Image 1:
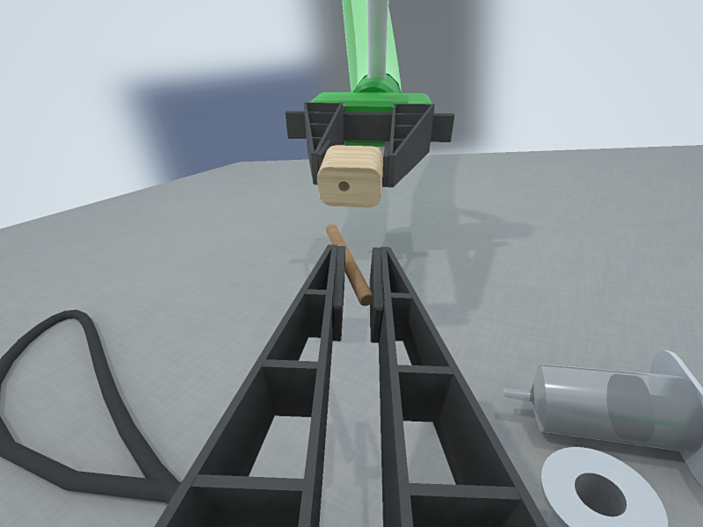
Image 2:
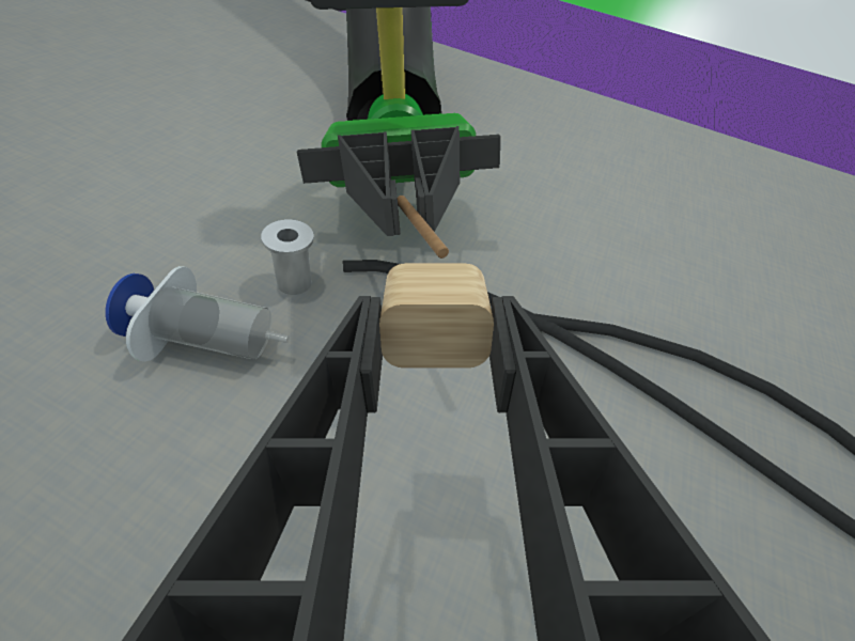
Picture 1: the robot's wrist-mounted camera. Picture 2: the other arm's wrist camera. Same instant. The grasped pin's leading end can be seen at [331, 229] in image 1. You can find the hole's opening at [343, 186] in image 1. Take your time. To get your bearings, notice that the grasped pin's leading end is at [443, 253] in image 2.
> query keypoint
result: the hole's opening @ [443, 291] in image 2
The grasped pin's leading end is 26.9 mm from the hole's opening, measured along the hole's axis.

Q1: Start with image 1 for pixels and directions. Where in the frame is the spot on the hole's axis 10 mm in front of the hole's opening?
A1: [340, 199]

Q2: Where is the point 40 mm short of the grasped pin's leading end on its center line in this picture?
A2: [367, 300]

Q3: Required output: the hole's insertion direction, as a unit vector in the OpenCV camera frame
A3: [0.11, -0.66, 0.74]

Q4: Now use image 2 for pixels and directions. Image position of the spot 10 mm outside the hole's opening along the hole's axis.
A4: [442, 273]

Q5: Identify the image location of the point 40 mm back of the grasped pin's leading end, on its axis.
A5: [400, 200]

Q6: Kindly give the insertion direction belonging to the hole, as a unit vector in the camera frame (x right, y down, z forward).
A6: [0.00, 0.56, -0.83]

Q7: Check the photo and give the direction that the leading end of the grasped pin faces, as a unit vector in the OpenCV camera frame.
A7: [0.38, 0.62, -0.69]

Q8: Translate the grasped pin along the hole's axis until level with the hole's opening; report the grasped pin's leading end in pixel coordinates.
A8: [446, 297]

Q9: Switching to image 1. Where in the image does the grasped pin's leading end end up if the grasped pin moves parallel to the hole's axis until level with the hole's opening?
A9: [341, 190]

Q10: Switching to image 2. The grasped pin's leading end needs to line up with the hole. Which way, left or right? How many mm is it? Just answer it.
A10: Left, 0.8 mm

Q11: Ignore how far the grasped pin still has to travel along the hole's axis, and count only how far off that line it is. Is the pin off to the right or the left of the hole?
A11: It's off to the right.

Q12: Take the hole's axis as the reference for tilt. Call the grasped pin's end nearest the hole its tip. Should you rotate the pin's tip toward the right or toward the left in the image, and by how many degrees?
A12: Toward the left, 22°

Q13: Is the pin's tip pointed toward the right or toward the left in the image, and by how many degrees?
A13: Toward the right, 22°

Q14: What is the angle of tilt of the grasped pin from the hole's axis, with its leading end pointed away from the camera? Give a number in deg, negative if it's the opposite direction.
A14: 9

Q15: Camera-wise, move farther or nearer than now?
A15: Nearer
